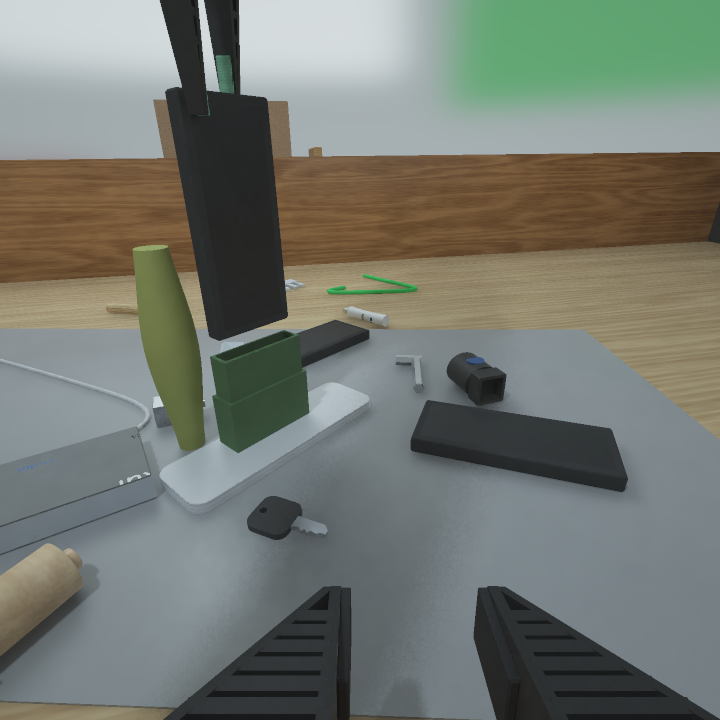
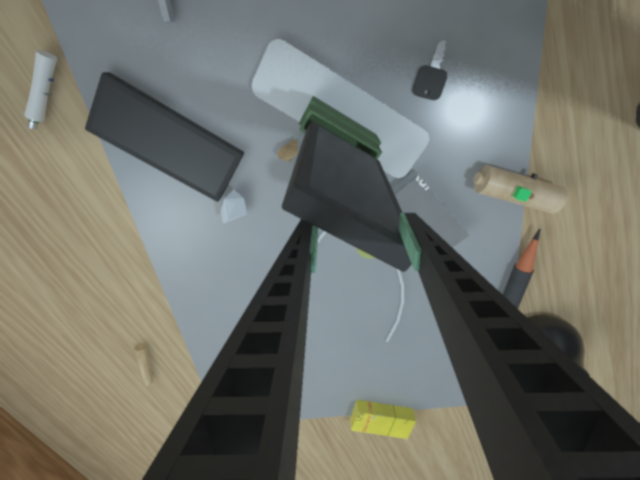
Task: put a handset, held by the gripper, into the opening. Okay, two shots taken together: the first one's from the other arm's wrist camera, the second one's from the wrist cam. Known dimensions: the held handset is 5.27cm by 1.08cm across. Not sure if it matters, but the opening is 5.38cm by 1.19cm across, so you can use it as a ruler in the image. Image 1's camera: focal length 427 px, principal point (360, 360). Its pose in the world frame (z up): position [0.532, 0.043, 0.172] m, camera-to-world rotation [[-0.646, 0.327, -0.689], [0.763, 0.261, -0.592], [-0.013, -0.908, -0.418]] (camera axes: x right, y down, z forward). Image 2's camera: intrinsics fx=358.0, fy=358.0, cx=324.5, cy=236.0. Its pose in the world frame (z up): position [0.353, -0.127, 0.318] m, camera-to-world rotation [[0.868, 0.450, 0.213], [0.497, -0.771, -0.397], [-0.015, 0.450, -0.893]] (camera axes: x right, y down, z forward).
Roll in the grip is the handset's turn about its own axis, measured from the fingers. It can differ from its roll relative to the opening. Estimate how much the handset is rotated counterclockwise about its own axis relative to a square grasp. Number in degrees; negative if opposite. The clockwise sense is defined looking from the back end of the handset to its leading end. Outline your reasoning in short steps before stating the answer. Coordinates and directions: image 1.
Across its leading end, its midline runs from (215, 339) to (282, 316)
Square in the fingers, that would run from (234, 342) to (265, 314)
So it's rolled about 32° clockwise
So: -32
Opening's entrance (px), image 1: (257, 344)
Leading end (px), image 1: (251, 327)
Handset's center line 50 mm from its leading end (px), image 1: (239, 244)
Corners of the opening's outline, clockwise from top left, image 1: (214, 356), (283, 330), (295, 334), (225, 361)
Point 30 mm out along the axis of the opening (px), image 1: (251, 298)
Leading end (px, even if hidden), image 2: (342, 148)
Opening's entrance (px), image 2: (341, 141)
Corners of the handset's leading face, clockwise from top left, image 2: (312, 122), (378, 161), (371, 172), (306, 134)
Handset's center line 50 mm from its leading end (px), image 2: (345, 170)
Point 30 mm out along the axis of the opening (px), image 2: (342, 151)
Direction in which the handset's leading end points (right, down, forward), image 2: [0.02, -0.46, 0.89]
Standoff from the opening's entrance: 11.9 mm
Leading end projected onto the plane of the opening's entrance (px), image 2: (342, 144)
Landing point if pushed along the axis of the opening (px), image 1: (253, 345)
